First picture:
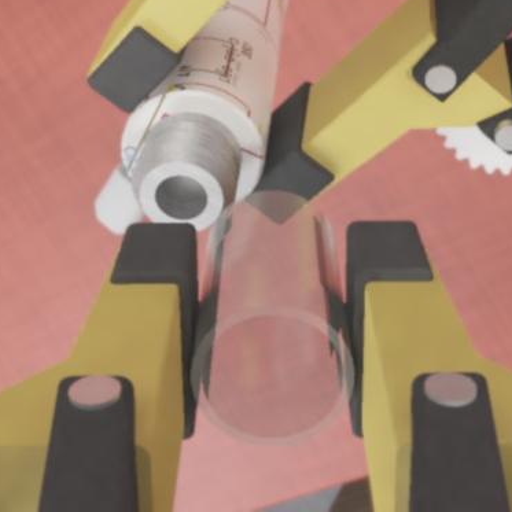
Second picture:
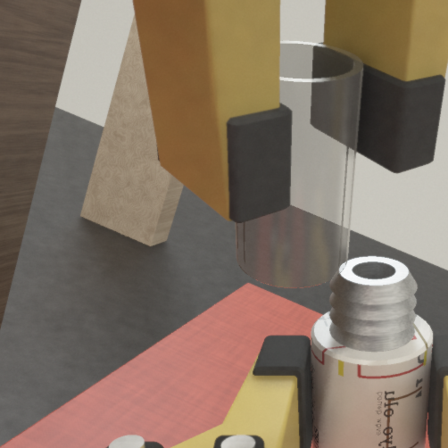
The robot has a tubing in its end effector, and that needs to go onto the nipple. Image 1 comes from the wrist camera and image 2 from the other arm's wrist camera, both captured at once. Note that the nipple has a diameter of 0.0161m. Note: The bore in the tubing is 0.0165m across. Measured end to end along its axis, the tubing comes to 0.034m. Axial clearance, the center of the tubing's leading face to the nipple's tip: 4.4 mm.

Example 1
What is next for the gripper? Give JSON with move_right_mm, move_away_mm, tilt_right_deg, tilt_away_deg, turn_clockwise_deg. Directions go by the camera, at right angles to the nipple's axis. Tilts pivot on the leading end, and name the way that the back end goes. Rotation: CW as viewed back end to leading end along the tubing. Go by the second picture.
{"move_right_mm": 14.3, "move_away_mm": 4.2, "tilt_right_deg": -3, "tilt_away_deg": 10, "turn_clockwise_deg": 0}
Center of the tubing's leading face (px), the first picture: (271, 249)
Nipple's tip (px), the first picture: (181, 198)
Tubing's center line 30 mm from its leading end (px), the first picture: (272, 359)
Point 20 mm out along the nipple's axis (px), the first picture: (159, 280)
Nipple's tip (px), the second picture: (373, 270)
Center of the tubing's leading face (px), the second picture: (292, 256)
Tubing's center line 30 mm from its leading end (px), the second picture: (296, 85)
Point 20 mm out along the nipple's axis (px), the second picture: (377, 162)
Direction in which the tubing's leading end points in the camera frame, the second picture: [-0.09, 0.83, 0.55]
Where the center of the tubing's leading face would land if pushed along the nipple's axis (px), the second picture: (293, 279)
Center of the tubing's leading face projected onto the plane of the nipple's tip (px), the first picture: (273, 231)
